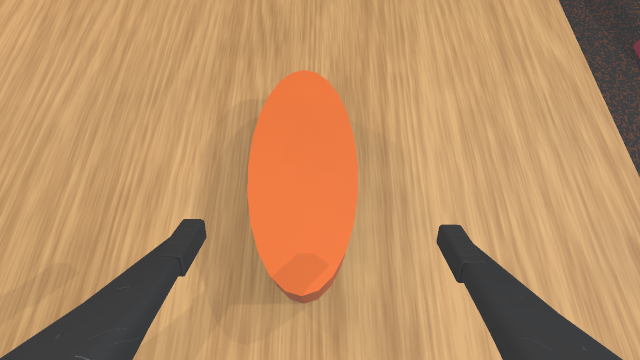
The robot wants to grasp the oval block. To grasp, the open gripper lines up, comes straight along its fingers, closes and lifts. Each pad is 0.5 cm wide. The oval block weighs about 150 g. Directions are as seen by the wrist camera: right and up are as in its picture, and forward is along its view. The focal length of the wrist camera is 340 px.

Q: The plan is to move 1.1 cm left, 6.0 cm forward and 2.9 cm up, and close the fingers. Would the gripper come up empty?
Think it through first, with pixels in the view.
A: Open fingertips: (223, 156) and (377, 160)
Their height above the table: 2.8 cm
Way in: clear.
The fingers overlap it by 0.7 cm from their tips.
Width at the pads: 5.5 cm
Once gripped, the pads press on it head-on.
Weight: about 150 g
Center of mass: (304, 177)
The pads can hold that.
Answer: No.

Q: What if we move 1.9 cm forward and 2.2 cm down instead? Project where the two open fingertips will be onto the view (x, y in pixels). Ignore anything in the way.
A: (221, 275) and (421, 280)

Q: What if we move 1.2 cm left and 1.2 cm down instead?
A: (171, 261) and (402, 266)

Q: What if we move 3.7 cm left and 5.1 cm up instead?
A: (100, 83) and (331, 88)

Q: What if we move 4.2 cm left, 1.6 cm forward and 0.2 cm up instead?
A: (113, 216) and (316, 221)

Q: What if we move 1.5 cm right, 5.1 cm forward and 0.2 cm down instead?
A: (270, 217) and (433, 221)

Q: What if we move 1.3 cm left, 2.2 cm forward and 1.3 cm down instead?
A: (191, 252) and (386, 256)

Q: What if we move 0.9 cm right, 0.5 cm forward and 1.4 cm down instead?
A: (234, 266) and (457, 271)
